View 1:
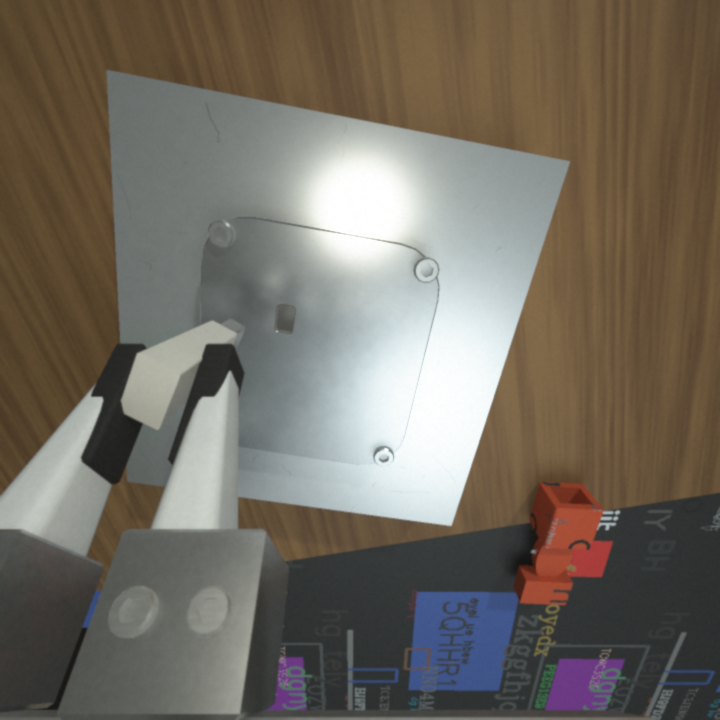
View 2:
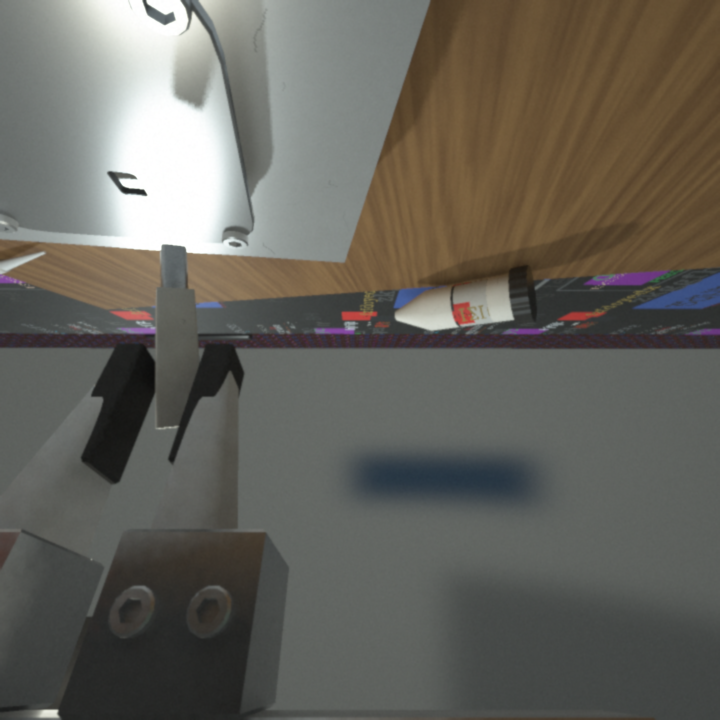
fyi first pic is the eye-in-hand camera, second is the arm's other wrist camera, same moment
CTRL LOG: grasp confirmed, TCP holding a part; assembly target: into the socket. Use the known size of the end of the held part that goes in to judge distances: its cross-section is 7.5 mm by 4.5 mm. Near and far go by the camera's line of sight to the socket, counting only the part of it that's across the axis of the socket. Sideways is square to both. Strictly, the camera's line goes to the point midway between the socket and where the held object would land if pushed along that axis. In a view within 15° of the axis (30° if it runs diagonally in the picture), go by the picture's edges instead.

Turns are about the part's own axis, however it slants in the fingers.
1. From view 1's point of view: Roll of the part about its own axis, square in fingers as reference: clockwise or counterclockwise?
clockwise

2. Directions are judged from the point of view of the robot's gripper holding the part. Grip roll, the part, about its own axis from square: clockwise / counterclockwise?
clockwise
